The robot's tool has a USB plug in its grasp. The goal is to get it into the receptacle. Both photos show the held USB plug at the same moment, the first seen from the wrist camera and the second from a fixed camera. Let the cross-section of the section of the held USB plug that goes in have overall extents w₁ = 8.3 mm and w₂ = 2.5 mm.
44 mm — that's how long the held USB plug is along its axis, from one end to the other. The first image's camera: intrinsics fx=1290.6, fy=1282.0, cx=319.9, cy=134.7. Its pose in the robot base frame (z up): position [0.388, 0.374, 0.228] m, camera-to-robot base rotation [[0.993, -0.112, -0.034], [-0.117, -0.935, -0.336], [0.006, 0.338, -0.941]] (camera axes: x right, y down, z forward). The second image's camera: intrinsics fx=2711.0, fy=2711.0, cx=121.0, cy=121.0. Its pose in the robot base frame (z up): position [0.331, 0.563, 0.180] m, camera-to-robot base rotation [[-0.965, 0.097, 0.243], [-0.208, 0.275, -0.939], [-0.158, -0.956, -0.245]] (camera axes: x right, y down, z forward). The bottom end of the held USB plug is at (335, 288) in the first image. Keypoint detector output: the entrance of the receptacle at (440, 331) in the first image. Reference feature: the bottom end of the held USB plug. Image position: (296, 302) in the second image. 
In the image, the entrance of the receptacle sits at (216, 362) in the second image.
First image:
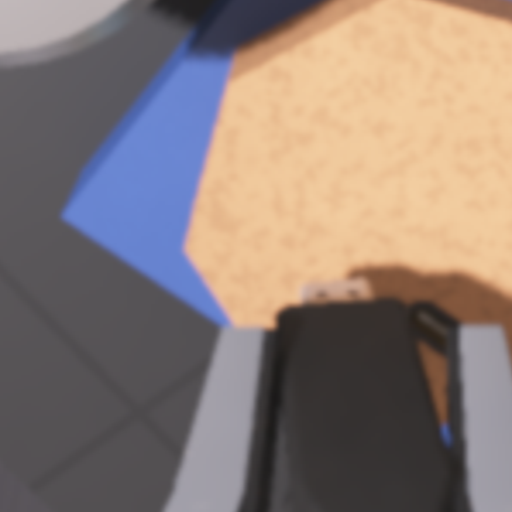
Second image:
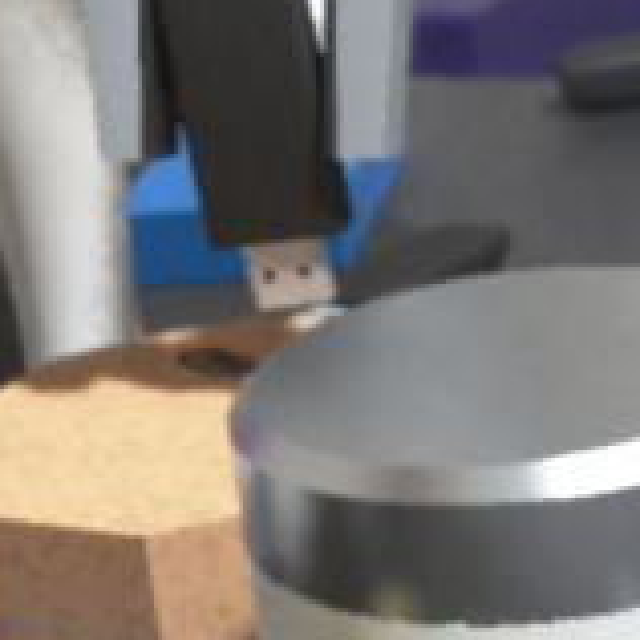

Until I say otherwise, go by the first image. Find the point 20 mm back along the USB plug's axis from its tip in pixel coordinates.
(353, 386)
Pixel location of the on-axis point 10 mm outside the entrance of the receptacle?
(448, 371)
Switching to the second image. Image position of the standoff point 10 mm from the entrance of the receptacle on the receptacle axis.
(202, 274)
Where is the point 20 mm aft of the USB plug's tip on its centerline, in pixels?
(256, 112)
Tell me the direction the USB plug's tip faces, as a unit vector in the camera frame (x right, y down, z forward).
[0.21, 0.96, 0.16]
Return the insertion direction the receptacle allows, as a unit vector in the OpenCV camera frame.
[0.16, 0.96, 0.25]
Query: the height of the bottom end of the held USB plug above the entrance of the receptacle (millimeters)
10.4
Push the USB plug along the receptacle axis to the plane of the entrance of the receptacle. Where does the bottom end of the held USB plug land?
(310, 398)
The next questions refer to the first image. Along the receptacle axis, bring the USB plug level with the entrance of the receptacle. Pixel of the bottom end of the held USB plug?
(333, 251)
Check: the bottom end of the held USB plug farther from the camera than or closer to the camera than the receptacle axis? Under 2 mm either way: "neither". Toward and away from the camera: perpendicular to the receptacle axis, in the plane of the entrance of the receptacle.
closer
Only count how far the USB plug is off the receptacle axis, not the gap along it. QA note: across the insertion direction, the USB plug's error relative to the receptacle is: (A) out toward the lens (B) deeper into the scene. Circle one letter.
A
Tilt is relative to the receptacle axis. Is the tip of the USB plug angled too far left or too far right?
Too far left
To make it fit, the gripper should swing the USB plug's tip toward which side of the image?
Right
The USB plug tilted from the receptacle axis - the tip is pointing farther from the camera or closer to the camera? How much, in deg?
4° closer
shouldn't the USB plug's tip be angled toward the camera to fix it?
no
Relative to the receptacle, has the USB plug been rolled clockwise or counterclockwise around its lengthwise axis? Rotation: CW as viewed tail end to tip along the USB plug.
counterclockwise
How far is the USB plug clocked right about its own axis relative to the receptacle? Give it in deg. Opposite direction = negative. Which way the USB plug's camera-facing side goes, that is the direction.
-40
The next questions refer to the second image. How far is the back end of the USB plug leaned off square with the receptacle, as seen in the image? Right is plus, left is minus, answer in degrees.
-3°
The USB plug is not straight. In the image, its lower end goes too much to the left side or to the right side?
right
